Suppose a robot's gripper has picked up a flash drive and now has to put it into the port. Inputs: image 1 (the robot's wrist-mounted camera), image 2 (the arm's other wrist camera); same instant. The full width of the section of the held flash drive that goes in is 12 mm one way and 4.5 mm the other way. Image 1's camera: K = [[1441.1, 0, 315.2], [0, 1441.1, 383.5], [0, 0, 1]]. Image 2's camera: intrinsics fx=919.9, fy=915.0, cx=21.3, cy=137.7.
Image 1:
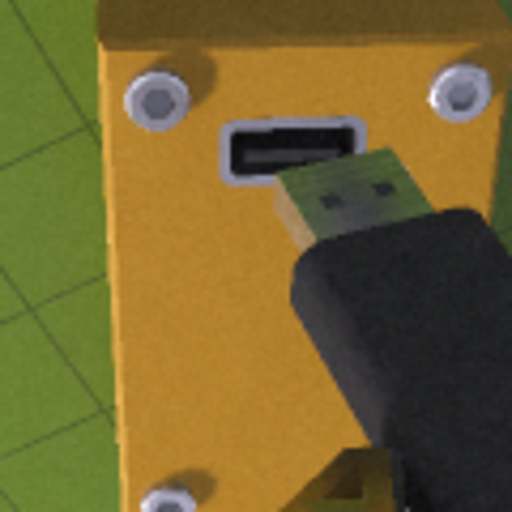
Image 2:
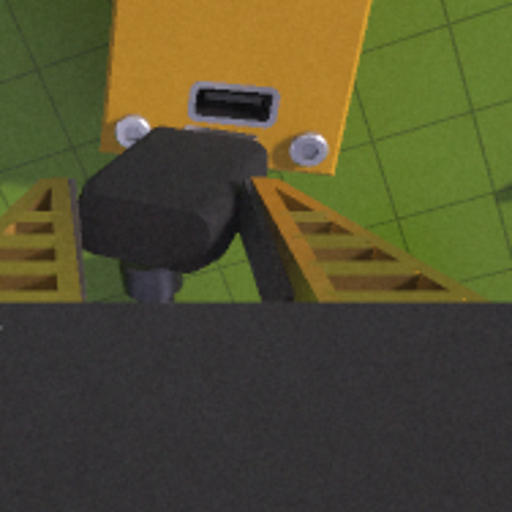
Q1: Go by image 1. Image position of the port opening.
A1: (293, 151)

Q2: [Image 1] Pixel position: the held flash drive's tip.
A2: (331, 175)

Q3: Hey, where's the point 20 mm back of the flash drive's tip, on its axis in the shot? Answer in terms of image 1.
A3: (423, 316)

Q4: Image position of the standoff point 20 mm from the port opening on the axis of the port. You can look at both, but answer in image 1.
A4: (322, 256)

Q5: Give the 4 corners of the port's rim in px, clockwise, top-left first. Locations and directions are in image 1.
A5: (230, 129), (356, 126), (353, 172), (230, 176)

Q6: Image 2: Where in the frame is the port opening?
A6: (233, 104)

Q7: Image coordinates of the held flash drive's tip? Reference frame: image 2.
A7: (220, 142)

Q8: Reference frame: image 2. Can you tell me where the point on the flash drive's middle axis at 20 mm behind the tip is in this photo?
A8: (192, 173)

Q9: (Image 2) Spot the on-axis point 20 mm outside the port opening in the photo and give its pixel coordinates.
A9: (241, 156)

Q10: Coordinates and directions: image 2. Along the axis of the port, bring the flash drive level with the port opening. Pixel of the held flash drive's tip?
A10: (217, 117)

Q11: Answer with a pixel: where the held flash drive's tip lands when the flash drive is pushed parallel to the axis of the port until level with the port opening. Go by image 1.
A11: (316, 126)

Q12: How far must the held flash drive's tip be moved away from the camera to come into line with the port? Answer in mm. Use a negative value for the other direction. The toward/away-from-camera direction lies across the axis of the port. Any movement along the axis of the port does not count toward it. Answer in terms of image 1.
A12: 2.0

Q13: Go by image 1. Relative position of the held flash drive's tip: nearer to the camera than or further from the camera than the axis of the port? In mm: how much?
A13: Nearer, 2.0 mm

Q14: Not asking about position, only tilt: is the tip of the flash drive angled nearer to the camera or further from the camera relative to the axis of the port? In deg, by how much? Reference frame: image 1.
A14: Nearer, 15°

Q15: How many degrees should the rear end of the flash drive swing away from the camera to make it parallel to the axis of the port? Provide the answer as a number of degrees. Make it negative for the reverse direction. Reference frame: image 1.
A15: -15

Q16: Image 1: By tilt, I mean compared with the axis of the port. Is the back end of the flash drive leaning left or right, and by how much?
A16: Right, 12°

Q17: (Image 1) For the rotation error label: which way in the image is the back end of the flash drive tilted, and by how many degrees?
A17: Right, 12°
